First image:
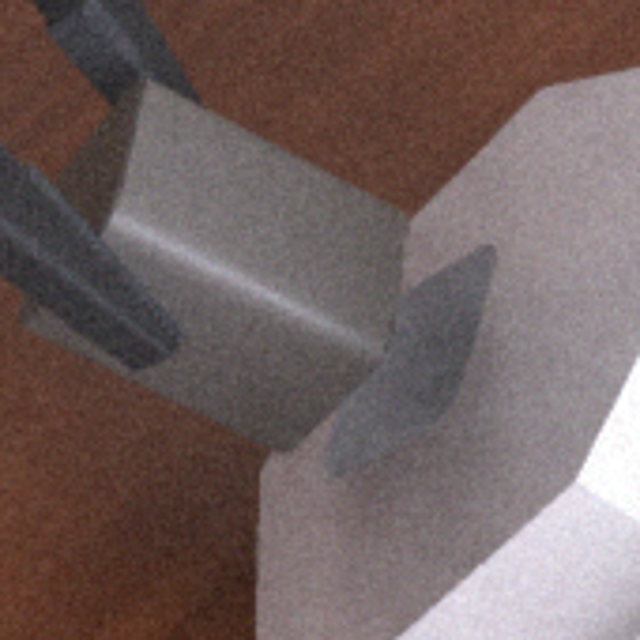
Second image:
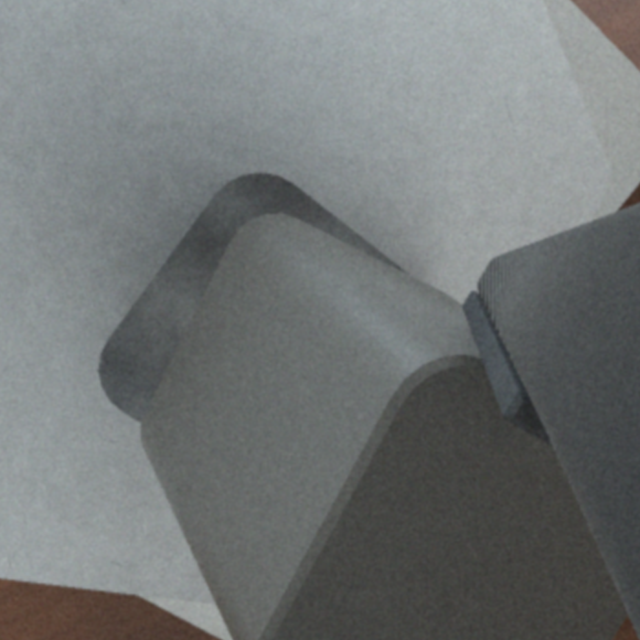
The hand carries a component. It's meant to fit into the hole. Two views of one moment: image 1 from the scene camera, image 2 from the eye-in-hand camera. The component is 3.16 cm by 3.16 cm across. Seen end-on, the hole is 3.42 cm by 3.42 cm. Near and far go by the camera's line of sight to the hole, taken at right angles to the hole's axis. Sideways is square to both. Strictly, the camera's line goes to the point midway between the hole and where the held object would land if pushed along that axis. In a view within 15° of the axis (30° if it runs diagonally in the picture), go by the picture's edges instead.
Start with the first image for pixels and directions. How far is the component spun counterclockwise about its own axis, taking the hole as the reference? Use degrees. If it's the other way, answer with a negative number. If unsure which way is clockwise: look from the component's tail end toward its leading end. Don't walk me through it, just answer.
9.8
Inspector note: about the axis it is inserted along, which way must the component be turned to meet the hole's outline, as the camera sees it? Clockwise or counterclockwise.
clockwise
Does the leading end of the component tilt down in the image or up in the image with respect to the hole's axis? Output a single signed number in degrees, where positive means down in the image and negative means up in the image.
-6.1
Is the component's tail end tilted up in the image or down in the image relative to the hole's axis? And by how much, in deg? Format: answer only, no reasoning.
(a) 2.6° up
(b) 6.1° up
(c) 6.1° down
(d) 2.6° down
c
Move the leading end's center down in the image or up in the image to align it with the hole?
Up
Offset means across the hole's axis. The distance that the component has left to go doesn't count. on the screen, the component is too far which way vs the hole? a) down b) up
a
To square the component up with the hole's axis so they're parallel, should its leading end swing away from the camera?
Yes
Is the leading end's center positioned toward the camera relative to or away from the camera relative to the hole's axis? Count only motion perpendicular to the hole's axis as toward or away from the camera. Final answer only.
Away
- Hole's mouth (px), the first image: (407, 363)
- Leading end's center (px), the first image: (345, 335)
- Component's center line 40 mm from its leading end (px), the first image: (113, 218)
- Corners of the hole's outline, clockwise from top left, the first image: (367, 315), (505, 230), (452, 415), (312, 492)
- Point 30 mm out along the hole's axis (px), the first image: (250, 259)
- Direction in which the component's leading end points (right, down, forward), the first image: [0.88, 0.40, 0.26]
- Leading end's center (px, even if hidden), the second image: (307, 378)
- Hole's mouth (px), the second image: (276, 348)
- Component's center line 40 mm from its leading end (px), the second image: (457, 546)
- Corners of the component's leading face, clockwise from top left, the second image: (253, 202), (472, 312), (353, 526), (130, 450)
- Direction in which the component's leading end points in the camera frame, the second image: [-0.37, -0.40, 0.84]
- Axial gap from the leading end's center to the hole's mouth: 10.6 mm
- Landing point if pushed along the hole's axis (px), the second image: (290, 350)
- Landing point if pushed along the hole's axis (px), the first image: (400, 371)
